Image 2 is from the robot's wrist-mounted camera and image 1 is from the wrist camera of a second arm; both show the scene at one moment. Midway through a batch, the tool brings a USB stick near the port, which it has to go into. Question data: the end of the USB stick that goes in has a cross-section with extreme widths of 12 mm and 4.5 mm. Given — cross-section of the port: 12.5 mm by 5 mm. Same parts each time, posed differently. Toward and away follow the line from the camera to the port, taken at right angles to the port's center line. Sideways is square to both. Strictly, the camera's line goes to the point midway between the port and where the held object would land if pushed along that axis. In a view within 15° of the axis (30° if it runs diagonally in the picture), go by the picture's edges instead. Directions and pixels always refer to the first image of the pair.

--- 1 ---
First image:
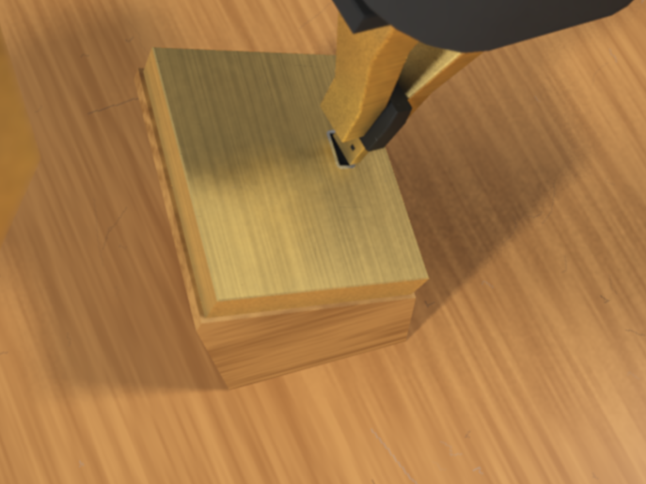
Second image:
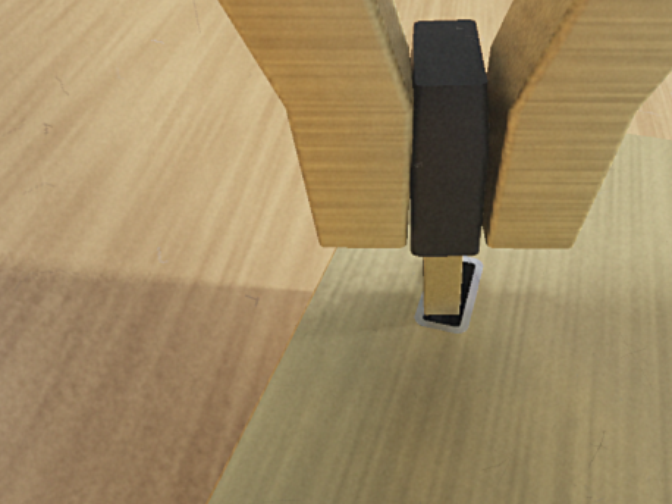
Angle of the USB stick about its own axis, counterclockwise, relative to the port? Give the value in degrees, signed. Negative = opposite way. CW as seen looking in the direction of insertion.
14
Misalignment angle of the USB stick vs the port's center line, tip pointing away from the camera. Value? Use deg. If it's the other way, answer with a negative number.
-3
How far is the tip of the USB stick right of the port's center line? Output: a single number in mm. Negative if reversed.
1.3
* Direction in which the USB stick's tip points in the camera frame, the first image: [-0.47, 0.39, 0.79]

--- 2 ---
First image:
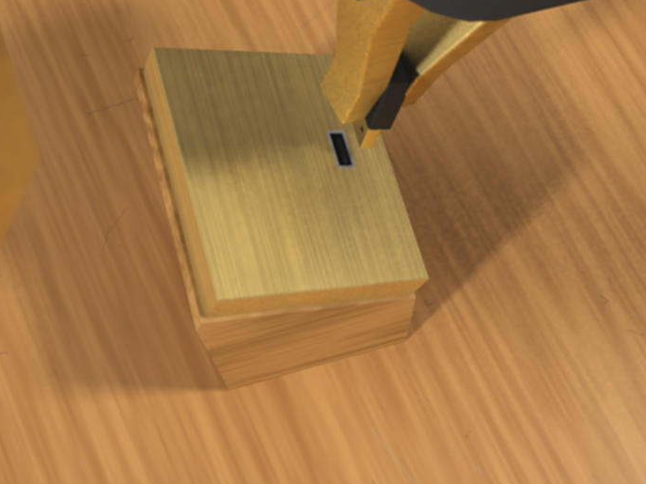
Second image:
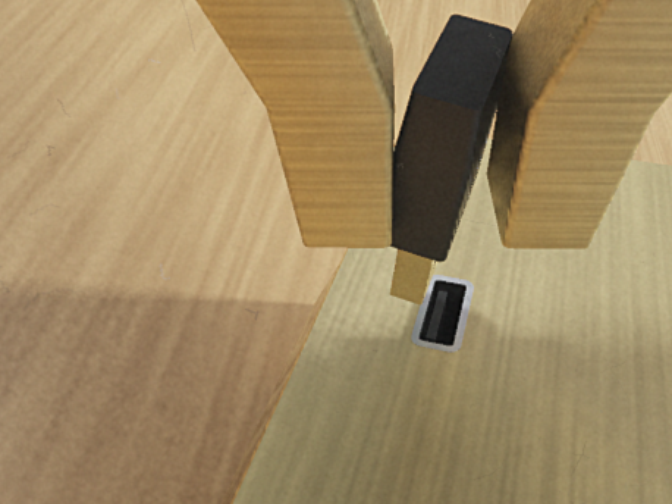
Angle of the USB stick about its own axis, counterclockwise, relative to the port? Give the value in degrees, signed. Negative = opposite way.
-4
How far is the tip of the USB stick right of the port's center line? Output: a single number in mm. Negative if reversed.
2.4
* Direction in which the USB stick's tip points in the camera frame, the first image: [-0.29, 0.47, 0.84]

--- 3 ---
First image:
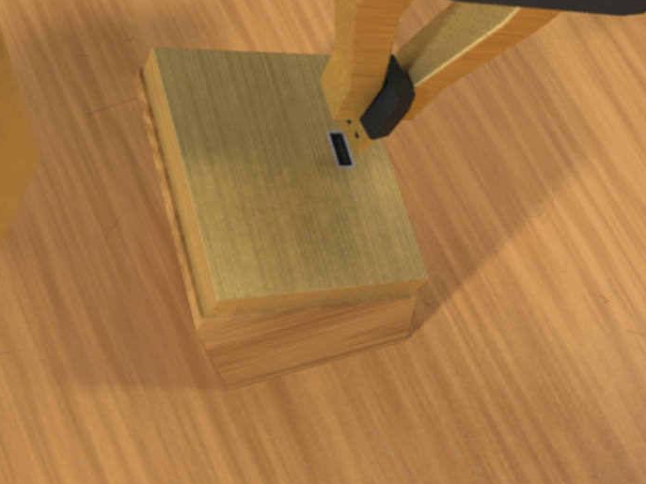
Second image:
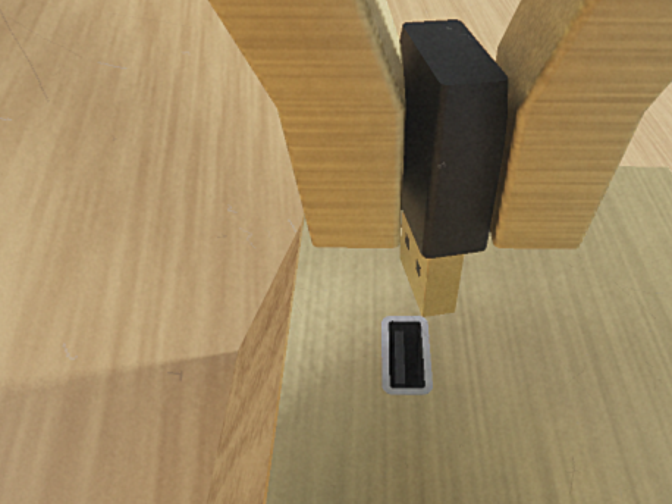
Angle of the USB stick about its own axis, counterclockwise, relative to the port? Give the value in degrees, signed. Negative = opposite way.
13
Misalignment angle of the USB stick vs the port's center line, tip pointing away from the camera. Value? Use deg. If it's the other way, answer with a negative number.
1
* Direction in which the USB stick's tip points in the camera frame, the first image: [-0.42, 0.37, 0.83]

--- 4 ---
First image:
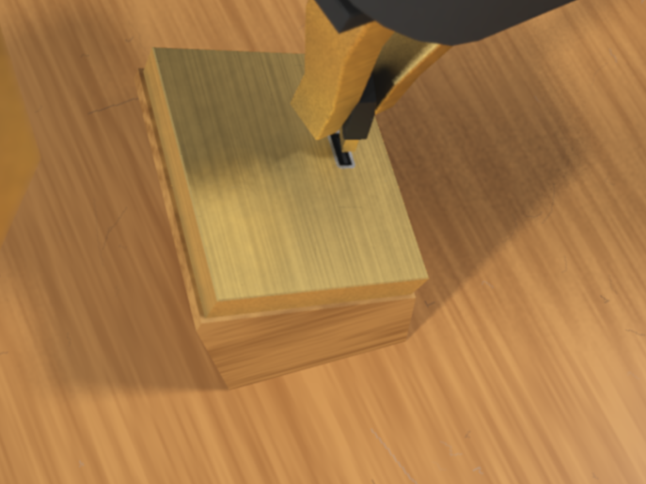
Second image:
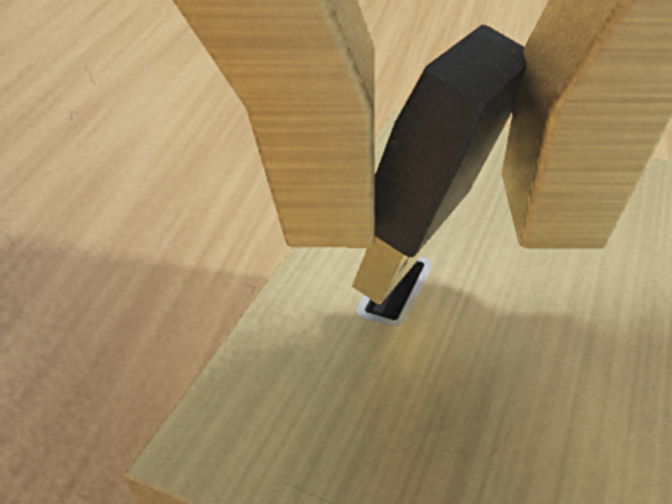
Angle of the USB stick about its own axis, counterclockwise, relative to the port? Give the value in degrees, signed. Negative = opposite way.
-9
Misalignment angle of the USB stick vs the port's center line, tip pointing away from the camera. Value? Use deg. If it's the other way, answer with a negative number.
13
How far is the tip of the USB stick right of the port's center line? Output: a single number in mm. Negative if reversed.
-1.2
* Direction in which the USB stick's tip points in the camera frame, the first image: [-0.17, 0.31, 0.94]

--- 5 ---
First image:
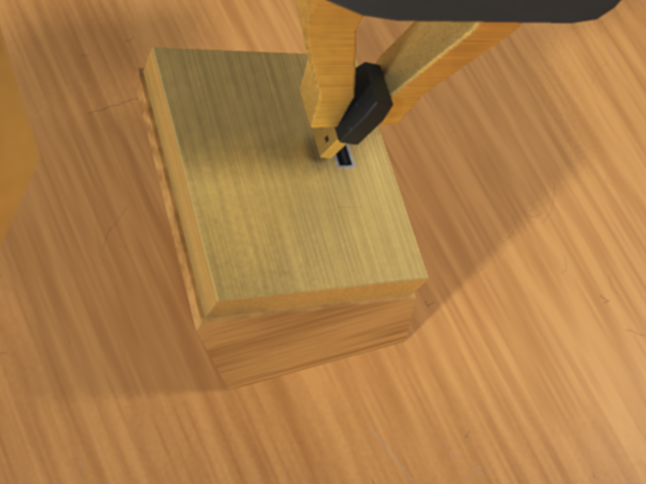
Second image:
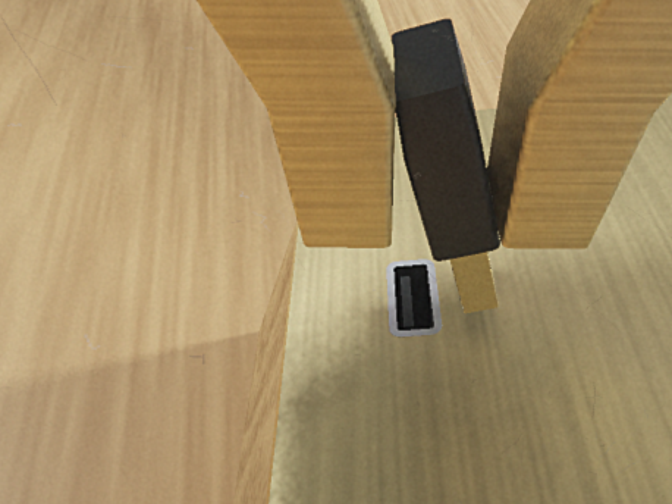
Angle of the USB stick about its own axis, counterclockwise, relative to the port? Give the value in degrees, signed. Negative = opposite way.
-1
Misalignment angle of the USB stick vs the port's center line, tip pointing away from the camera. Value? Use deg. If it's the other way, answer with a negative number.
-8
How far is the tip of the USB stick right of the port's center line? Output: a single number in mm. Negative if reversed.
-6.6
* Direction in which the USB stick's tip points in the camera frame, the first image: [-0.58, 0.40, 0.71]
